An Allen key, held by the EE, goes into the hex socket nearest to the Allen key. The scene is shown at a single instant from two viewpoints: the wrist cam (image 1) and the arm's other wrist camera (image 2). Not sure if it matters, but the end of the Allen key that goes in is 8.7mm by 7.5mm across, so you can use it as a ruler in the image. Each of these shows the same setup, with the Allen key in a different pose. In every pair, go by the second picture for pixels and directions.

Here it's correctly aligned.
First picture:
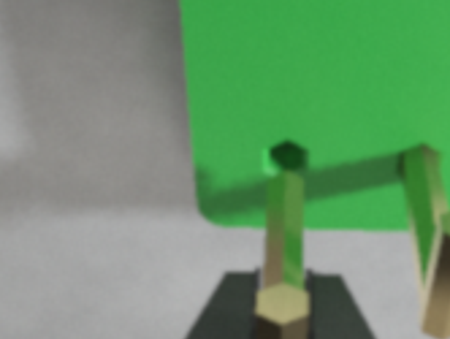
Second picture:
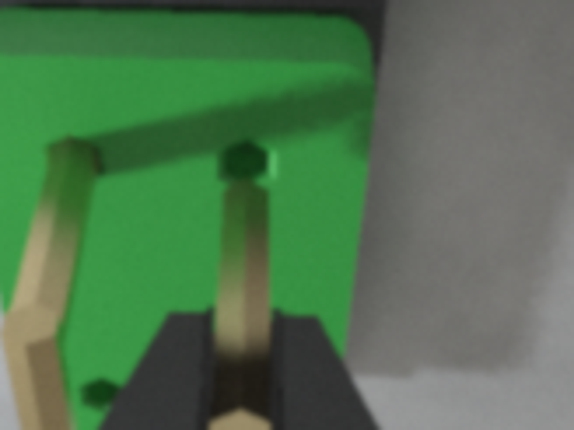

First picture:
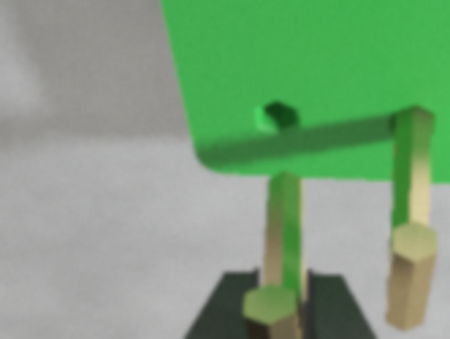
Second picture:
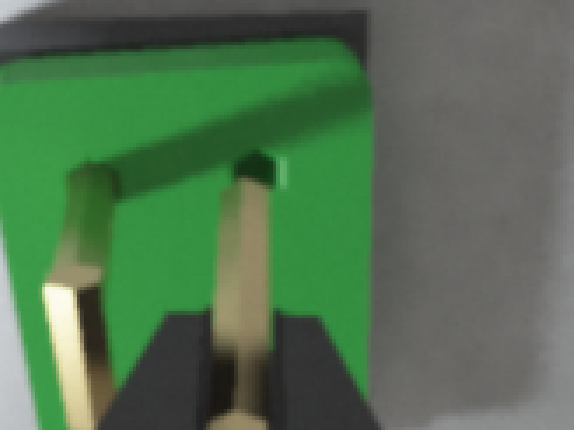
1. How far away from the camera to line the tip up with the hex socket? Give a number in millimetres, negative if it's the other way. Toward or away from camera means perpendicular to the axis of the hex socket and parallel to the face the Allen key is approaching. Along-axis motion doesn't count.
3

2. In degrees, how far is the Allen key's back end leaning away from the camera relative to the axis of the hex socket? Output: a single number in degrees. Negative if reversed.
13.1

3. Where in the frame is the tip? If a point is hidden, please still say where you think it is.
[245, 198]

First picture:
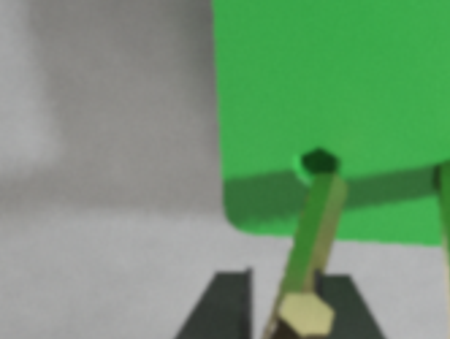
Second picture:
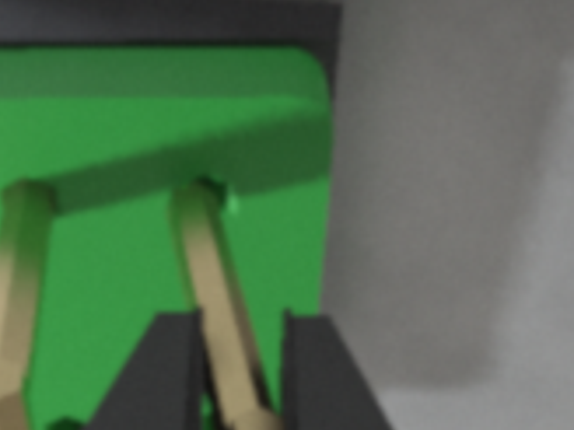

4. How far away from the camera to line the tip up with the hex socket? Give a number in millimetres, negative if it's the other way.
2

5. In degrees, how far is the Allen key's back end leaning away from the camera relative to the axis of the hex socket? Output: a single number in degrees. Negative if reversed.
-0.5

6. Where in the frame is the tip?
[190, 202]

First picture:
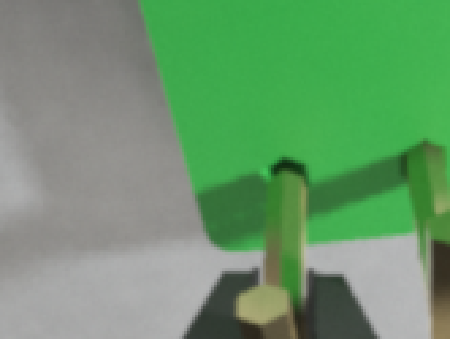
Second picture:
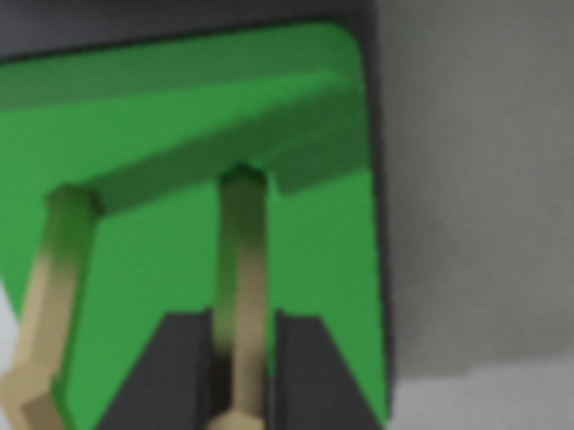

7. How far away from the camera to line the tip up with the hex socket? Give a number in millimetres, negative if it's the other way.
0

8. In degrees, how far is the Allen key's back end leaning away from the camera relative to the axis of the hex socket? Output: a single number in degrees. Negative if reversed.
0.0

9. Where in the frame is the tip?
[244, 198]

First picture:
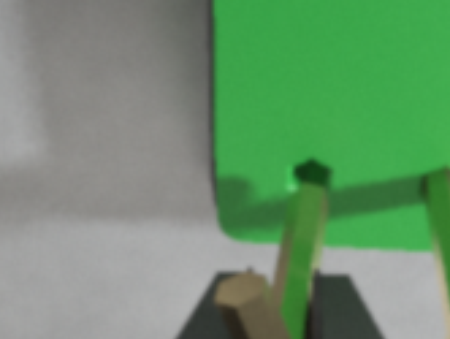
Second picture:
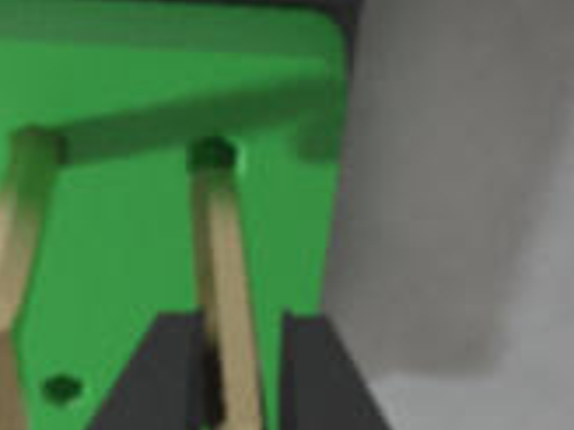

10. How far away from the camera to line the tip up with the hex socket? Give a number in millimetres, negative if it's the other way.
0

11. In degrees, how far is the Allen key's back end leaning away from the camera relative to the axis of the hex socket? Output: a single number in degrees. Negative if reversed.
4.5

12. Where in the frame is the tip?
[214, 183]
